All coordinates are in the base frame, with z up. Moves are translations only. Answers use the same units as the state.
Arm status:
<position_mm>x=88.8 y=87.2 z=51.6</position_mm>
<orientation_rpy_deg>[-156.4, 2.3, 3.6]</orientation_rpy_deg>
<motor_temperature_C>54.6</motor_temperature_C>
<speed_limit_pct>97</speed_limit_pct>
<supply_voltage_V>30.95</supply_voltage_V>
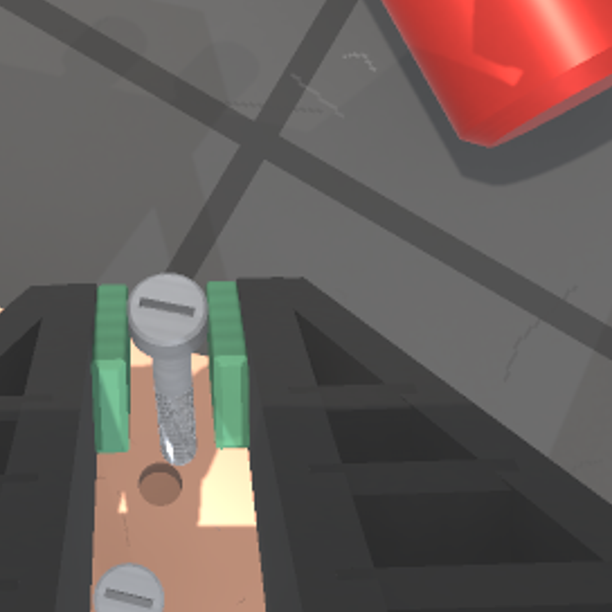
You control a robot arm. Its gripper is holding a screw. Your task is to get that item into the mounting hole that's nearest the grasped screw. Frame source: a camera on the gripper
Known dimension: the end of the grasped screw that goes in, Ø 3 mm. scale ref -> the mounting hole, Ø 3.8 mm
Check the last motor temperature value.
54.6 C
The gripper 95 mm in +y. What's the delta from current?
x=0.0 y=95.0 z=0.0
